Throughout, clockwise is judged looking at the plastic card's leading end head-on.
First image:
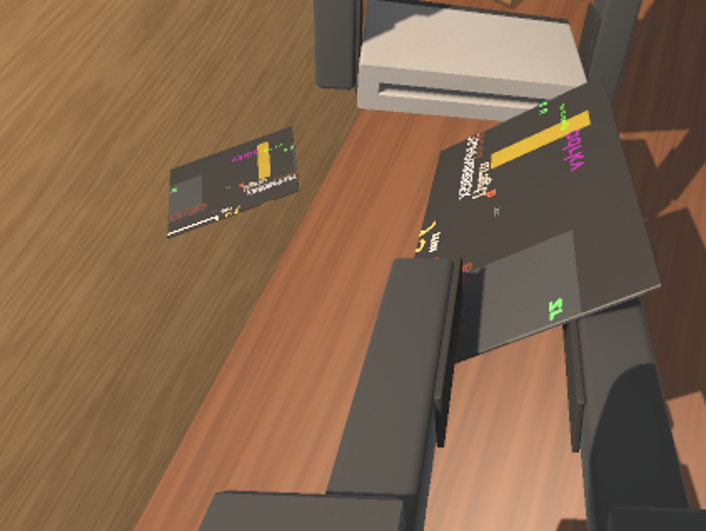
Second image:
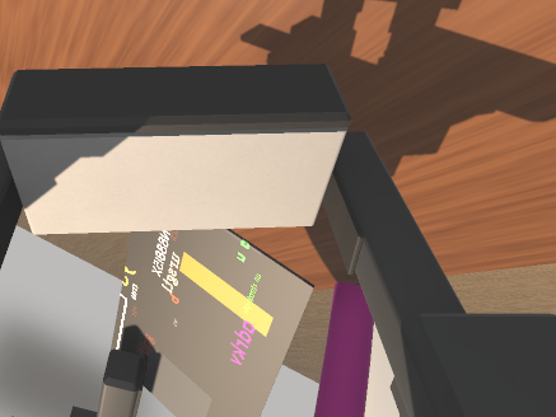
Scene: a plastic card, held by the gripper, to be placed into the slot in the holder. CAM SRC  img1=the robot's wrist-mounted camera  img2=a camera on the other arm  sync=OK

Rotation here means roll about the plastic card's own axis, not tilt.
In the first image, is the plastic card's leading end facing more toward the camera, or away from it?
Away
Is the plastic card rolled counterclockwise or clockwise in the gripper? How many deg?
29.3 degrees clockwise
